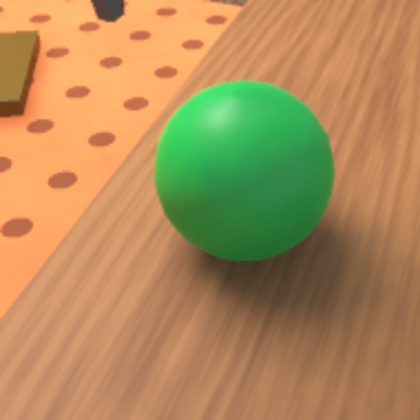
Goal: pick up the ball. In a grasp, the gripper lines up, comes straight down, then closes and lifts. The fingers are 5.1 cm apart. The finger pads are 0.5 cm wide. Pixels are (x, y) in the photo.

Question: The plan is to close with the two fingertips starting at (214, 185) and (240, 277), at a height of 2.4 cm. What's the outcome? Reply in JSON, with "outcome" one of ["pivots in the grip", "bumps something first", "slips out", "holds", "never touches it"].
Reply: {"outcome": "bumps something first"}
